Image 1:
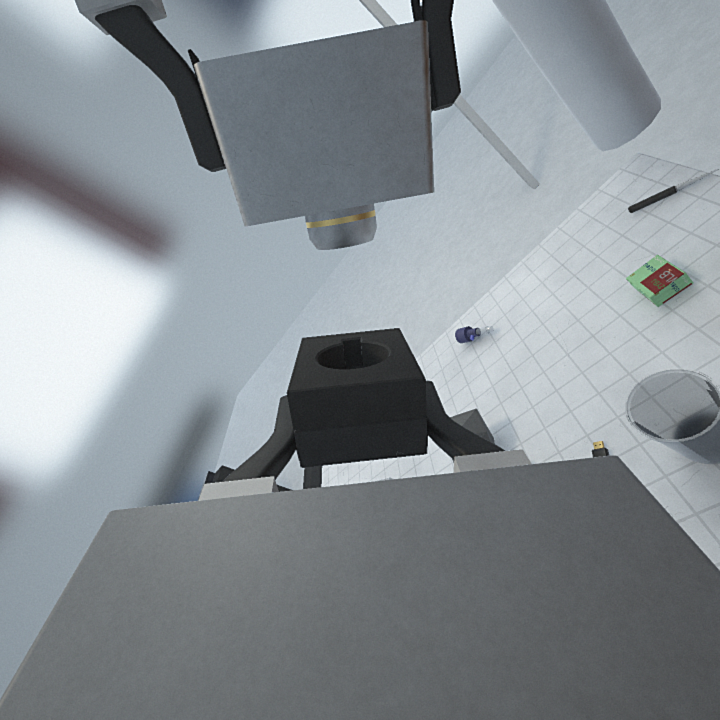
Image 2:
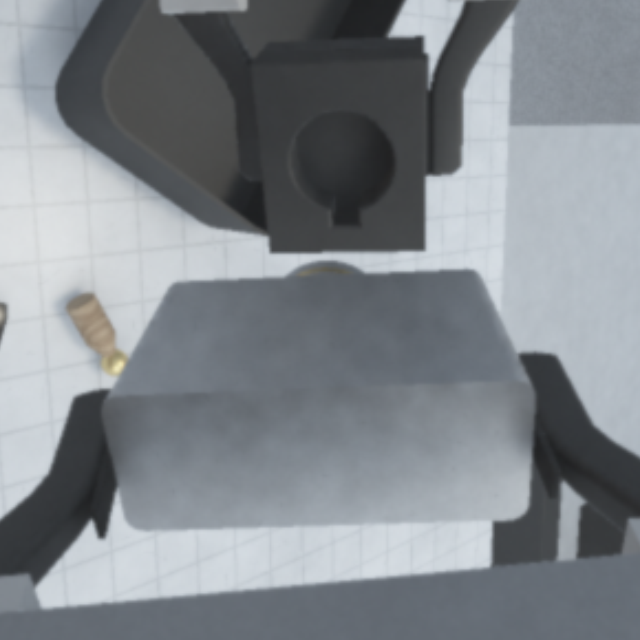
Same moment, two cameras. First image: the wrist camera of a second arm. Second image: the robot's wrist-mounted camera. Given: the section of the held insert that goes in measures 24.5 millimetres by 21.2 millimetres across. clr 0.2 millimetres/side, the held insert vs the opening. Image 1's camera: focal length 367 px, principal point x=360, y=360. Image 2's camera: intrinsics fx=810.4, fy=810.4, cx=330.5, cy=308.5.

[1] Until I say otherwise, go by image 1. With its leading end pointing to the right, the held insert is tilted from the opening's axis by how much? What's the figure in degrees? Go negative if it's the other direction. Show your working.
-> Leading end at x=345, y=243
30 mm back along its center line: x=325, y=132
If it were straight, that would be at x=333, y=132
The difference has a component of 8.1 px to the left
At about 3.59 px/mm, that's 8.1 / 3.59 = 2.3 mm
Its back end leans asin(2.3 / 30) = 4° that way, so its leading end points to the right
Answer: 4
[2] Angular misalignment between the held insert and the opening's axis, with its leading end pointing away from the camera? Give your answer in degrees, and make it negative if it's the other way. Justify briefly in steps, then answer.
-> Leading end at x=345, y=243
30 mm back along its center line: x=325, y=132
If it were straight, that would be at x=333, y=132
The difference has a component of 0.7 px nearer to the camera
At about 0.7 px/mm, that's 0.7 / 0.7 = 1.0 mm
Its back end leans asin(1.0 / 30) = 2° that way, so its leading end points further from the camera
Answer: 2
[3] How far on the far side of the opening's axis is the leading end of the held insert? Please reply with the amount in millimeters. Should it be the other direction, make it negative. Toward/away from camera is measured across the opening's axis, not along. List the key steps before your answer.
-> Image 1: leading end at x=345, y=243, opening at x=353, y=353
Image 2: leading end at x=327, y=305, opening at x=341, y=163
Let g be the gap along the axis, d the offset away from image 1's camera, and s the offset to the right in image 1
s ≈ 1.0 mm
In image 1 it looks 34.3 mm out along the axis: 0.93 g + 0.36 d = 34.3
In image 2 it looks 25.9 mm out along the axis: 0.33 g + 0.91 d + 0.26 s = 25.9
Solving: g = 30.2 mm, d = 17.2 mm
Answer: 17.2
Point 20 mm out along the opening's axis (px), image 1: x=346, y=286
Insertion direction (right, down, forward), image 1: [0.09, 0.92, 0.38]
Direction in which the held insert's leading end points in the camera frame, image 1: [0.16, 0.90, 0.41]
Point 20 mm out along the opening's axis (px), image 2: x=333, y=197
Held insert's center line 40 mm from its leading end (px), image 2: x=321, y=430
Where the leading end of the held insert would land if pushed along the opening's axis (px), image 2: x=340, y=240
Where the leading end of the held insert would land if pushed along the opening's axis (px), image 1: x=354, y=334
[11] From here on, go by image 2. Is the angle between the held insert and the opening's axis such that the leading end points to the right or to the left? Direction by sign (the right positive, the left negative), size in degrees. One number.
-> -4
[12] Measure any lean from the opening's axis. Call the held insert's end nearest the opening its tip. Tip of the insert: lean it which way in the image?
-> Right
